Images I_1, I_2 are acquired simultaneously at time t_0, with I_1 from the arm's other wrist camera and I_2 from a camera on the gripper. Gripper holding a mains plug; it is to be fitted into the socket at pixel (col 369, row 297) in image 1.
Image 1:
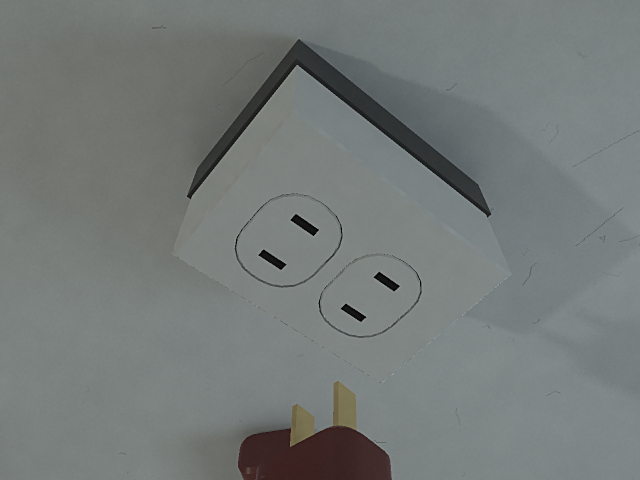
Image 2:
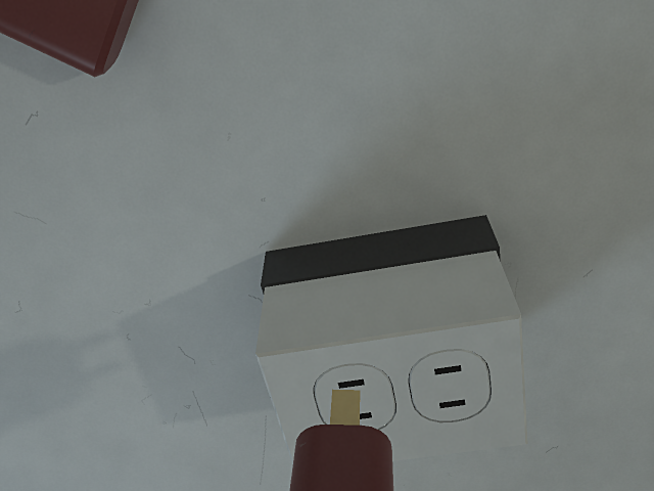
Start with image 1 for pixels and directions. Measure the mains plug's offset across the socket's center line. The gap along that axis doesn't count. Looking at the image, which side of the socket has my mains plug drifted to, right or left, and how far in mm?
Left, 12 mm
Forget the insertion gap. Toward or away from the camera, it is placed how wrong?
Too far away from the camera
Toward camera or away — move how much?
13 mm toward the camera.
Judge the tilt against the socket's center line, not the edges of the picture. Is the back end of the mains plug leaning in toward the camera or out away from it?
away
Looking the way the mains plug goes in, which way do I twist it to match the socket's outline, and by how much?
Counterclockwise, 10°
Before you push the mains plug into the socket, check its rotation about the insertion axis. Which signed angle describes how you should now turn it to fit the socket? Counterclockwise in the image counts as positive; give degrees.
+10°
